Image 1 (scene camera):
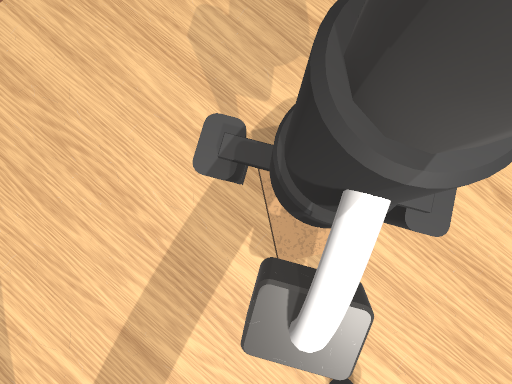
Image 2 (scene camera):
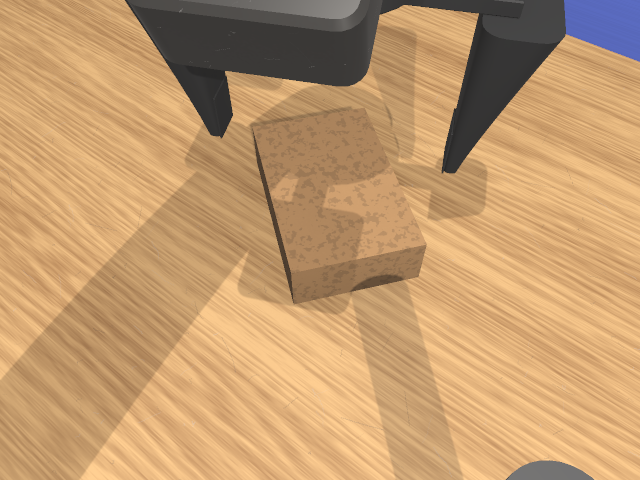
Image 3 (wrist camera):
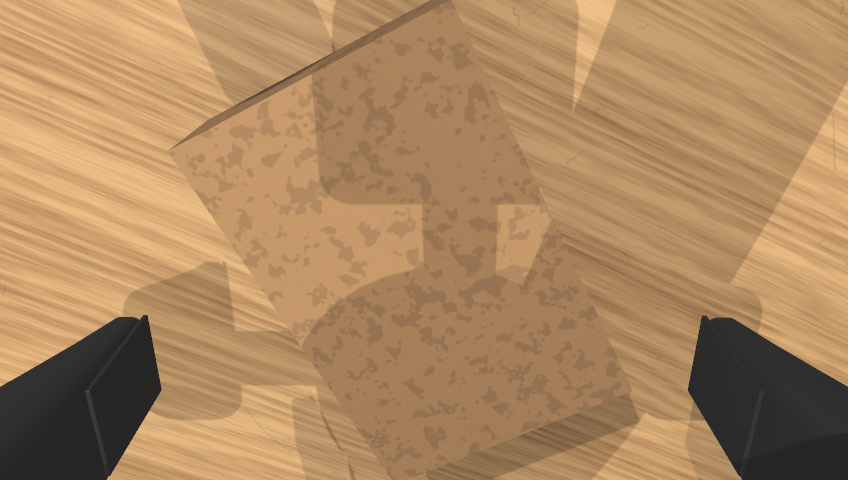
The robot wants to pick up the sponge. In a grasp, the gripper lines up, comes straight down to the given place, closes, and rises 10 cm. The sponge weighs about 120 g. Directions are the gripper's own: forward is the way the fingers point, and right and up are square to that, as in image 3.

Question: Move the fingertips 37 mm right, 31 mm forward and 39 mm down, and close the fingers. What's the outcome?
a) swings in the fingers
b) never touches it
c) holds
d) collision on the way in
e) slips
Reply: d

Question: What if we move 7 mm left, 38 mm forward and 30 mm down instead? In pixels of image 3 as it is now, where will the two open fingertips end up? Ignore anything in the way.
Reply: (201, 369) and (593, 370)

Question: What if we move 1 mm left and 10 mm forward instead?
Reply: (166, 326) and (669, 327)

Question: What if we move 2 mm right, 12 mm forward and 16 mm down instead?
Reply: (195, 384) and (669, 385)
